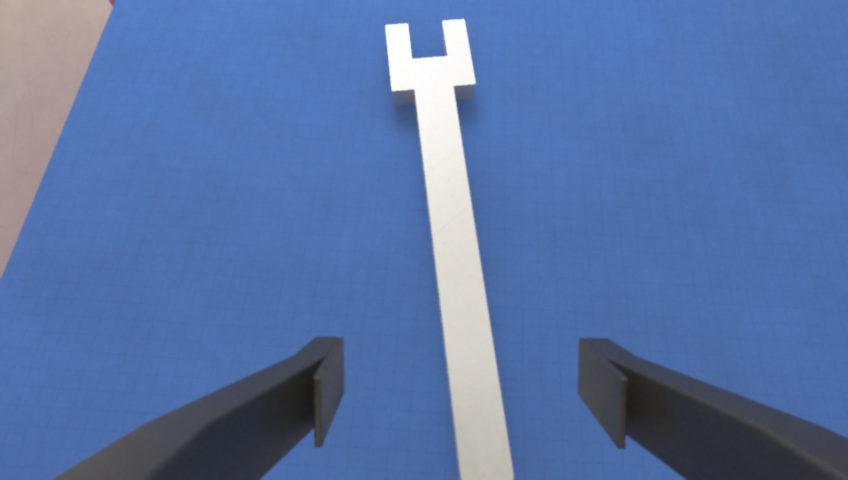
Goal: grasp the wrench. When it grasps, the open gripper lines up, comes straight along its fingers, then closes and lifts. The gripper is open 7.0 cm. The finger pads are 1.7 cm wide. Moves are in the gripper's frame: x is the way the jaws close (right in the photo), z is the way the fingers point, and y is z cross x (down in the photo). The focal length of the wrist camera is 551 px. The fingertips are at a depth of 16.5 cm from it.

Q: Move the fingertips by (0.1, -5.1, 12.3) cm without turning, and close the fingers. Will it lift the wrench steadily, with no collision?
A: Yes.

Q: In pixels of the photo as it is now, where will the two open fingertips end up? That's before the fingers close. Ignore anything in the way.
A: (381, 193) and (517, 193)
